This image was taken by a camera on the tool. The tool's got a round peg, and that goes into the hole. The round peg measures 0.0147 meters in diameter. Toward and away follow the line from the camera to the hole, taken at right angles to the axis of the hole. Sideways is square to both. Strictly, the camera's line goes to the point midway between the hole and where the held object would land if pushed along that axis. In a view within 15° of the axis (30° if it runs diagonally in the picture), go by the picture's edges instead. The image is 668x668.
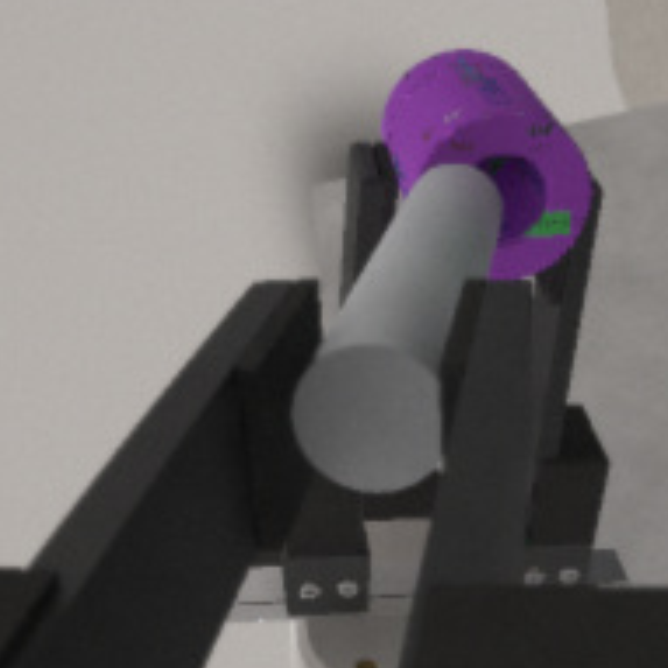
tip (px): x=454, y=210
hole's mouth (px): x=503, y=200
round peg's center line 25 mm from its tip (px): x=436, y=254
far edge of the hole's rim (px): x=522, y=237
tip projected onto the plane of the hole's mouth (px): x=449, y=198
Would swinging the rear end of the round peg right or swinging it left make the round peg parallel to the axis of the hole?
right
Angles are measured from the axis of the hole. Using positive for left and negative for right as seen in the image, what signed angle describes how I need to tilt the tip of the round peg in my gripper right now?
10.2°
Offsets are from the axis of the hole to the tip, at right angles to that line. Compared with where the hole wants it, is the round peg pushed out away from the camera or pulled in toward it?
Pulled in
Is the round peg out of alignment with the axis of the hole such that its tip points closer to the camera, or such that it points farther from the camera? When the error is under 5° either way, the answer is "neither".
farther
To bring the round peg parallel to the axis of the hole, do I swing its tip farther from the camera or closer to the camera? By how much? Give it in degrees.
14.9° closer
